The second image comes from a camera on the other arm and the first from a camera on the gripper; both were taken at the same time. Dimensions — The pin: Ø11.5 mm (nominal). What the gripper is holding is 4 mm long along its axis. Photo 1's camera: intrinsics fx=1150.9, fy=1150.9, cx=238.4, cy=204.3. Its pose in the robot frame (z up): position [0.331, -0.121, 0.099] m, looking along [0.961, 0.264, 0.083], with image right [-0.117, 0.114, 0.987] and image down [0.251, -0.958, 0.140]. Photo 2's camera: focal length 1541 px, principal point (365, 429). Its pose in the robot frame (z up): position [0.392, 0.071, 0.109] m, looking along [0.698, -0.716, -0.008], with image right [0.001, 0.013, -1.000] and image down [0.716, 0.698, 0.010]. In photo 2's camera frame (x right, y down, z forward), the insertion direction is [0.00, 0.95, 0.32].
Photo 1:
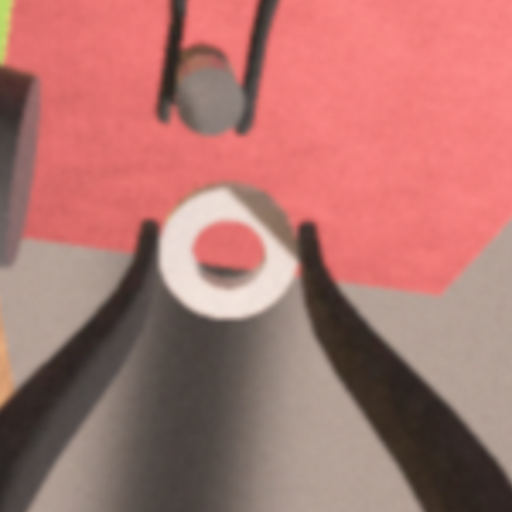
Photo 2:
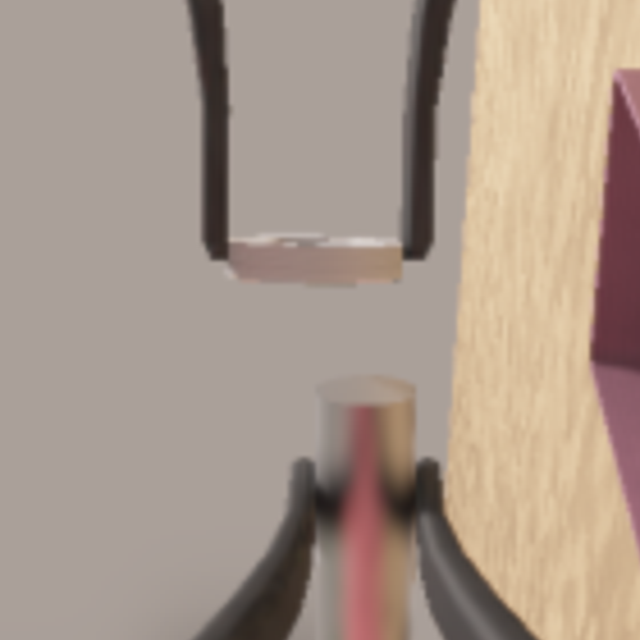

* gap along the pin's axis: 0.0079 m
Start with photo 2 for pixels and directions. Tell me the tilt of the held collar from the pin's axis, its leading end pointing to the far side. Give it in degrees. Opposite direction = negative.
-8
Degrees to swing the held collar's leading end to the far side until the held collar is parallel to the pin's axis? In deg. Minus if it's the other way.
8
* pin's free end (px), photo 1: (209, 102)
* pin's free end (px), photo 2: (365, 389)
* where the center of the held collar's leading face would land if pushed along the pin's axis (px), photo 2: (314, 339)
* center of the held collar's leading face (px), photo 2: (314, 277)
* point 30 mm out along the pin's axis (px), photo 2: (365, 118)
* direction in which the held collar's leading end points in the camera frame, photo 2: [-0.02, 0.98, 0.18]
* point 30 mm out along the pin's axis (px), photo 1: (214, 123)
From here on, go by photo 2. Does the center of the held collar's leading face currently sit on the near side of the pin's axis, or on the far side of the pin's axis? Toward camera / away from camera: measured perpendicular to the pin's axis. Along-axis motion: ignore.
far side
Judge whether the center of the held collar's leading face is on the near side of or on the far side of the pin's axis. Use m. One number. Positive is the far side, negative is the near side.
0.0216
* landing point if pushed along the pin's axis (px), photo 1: (226, 234)
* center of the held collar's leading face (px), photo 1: (228, 244)
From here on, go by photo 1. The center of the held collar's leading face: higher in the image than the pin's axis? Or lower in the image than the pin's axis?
lower
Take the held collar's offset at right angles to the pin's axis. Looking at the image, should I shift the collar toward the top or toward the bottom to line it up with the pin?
Shift it toward the top of the image.
